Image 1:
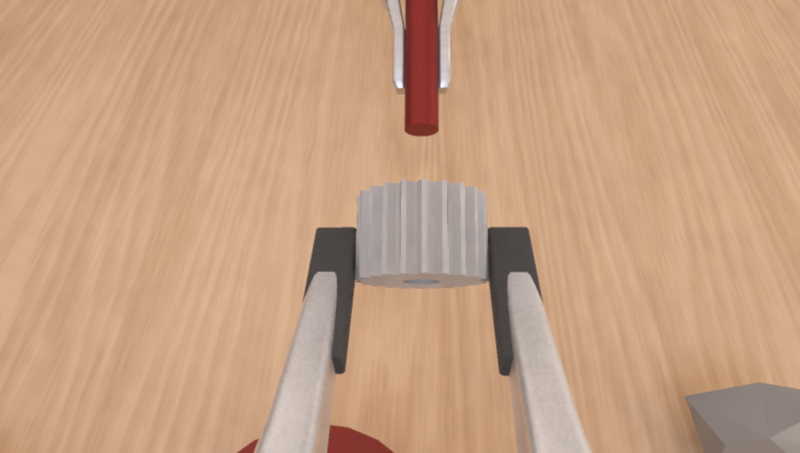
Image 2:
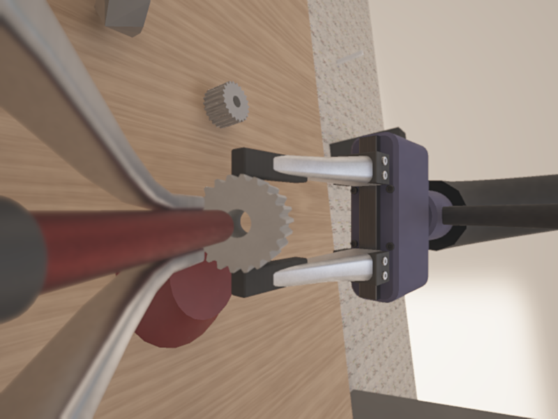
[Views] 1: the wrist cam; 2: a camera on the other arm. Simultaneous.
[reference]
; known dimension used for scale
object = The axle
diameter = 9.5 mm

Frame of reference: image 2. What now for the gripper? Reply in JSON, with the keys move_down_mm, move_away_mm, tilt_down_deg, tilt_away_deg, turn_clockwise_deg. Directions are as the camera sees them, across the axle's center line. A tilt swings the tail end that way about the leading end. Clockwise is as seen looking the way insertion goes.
{"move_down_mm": 0.0, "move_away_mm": 0.0, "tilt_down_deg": 0, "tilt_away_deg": 0, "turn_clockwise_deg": 0}
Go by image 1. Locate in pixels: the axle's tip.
(421, 129)
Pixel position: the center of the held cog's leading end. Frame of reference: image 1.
(421, 198)
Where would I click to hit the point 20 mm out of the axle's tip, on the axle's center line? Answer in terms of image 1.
(421, 200)
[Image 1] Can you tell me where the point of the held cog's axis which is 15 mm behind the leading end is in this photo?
(421, 254)
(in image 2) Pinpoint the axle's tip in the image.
(218, 226)
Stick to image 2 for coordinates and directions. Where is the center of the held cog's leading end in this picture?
(237, 223)
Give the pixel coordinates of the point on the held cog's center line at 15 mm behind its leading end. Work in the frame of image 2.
(247, 222)
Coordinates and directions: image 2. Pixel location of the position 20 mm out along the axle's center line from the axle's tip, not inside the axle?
(237, 223)
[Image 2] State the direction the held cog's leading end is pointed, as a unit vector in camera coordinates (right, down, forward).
[-0.16, 0.00, -0.99]
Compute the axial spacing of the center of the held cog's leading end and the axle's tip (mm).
20
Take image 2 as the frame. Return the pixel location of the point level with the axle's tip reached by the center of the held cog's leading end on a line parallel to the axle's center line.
(218, 226)
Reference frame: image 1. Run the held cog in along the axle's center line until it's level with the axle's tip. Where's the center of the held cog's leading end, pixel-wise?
(421, 129)
